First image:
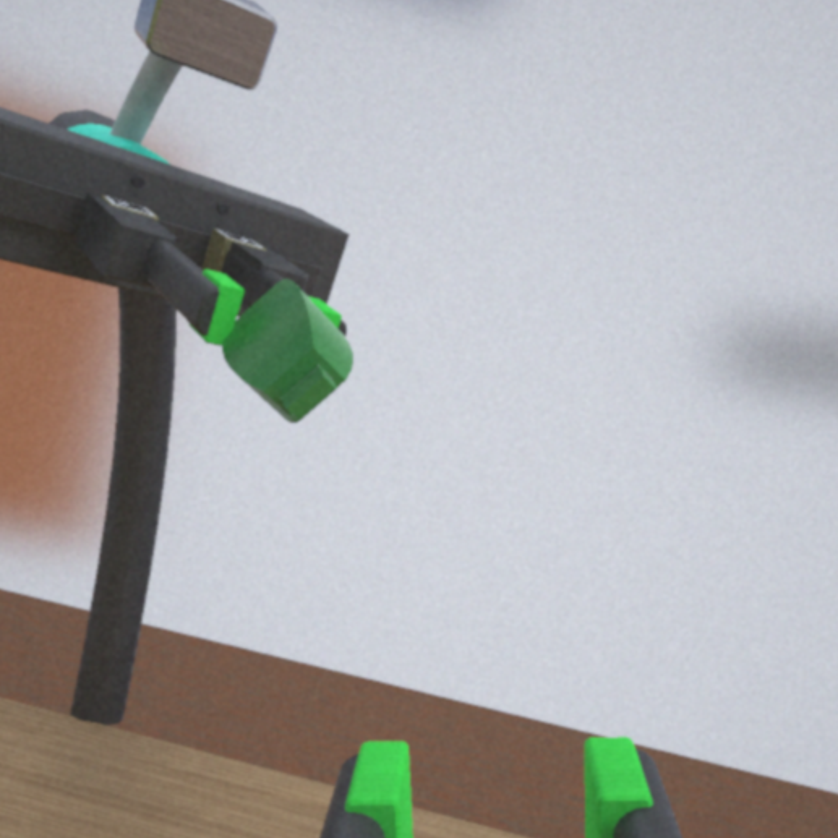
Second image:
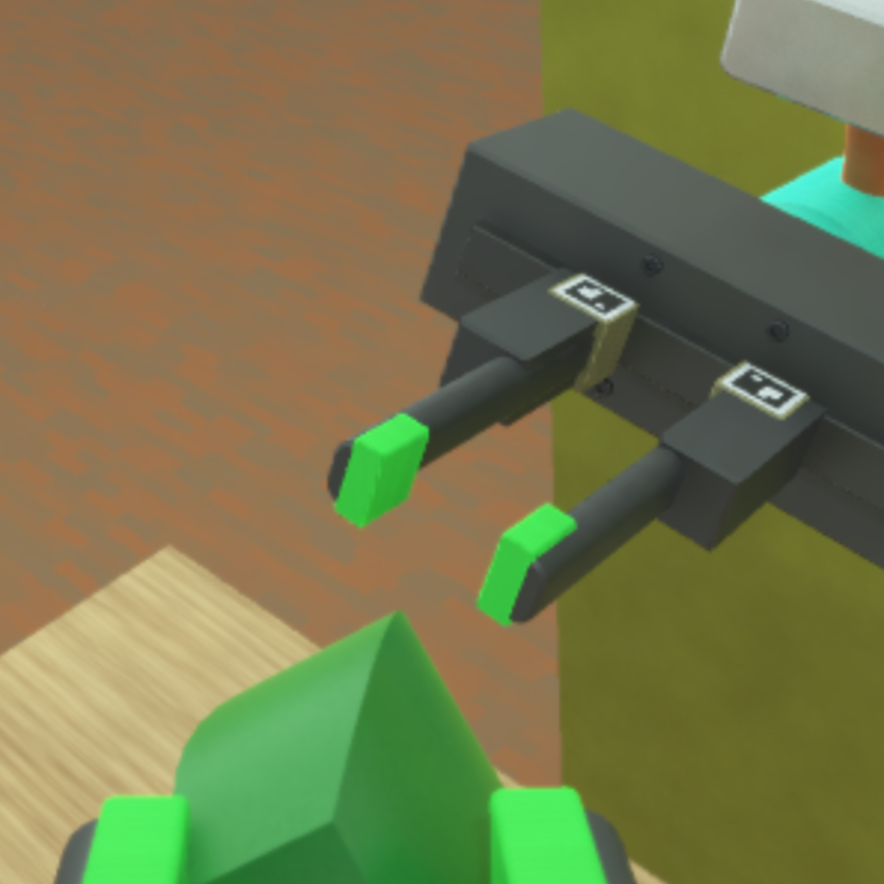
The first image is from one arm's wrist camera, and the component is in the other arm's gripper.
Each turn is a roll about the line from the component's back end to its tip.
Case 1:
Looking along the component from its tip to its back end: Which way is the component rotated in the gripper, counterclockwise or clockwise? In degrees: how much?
29 deg clockwise

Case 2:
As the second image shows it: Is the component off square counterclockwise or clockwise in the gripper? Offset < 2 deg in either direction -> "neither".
counterclockwise
